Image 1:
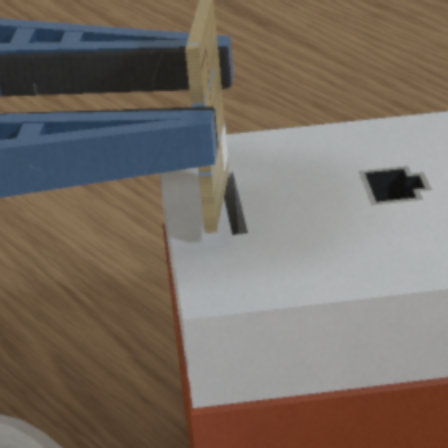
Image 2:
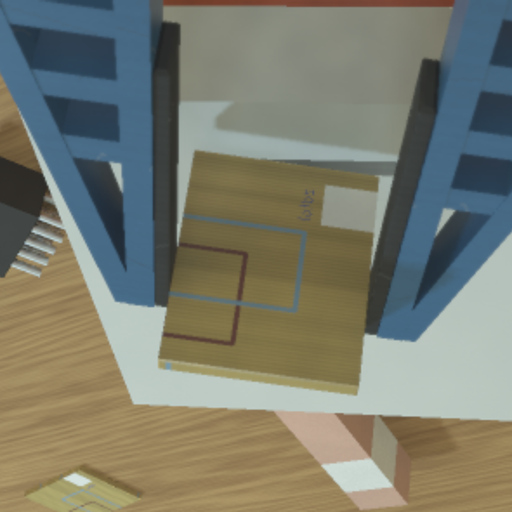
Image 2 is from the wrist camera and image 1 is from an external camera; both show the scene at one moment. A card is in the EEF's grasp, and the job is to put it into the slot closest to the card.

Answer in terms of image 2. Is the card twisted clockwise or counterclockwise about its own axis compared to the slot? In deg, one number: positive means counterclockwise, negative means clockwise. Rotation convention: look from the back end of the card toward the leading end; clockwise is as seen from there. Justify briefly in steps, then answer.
Across its leading end, its midline runs from (194, 154) to (378, 180)
Matched to the slot, that would run from (195, 165) to (379, 169)
So it's rolled about 10° clockwise
Answer: -10
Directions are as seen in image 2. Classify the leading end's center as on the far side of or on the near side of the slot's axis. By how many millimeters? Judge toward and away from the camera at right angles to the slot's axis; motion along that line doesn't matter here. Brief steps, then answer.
Image 2: leading end at (286, 167), slot at (322, 167)
Image 1: leading end at (217, 201), slot at (232, 202)
Let g be the gap along the axis, d the offset away from image 2's camera, and s the offset to the right in image 2
s ≈ -4.7 mm
In image 2 it looks 0.6 mm out along the axis: 0.76 g + 0.65 d + 0.01 s = 0.6
In image 1 it looks -2.6 mm across the axis (right is positive): 0.99 d + 0.11 s = -2.6
Solving: g = 2.7 mm, d = -2.1 mm
Answer: 2.1 mm to the near side
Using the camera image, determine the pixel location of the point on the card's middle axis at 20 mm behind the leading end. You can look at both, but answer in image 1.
(206, 90)
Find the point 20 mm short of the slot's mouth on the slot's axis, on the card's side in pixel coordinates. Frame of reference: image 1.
(222, 93)
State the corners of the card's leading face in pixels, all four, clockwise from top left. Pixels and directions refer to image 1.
(217, 171), (229, 170), (217, 233), (204, 233)
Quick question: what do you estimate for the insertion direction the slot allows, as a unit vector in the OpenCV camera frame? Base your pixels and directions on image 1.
[0.04, 0.81, 0.58]
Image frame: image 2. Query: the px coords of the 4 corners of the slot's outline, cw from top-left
(229, 158), (416, 162), (416, 176), (232, 172)
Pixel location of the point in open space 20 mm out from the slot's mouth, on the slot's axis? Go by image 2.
(307, 292)
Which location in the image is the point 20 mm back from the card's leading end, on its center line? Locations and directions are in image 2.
(269, 295)
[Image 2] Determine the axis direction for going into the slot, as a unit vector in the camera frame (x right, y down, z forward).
[0.10, -0.90, 0.42]
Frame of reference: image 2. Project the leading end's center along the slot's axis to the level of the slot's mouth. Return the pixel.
(288, 151)
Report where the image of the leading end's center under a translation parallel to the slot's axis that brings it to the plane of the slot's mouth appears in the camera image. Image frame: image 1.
(218, 215)
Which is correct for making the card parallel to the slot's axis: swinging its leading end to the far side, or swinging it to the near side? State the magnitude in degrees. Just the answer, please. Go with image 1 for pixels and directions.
0°
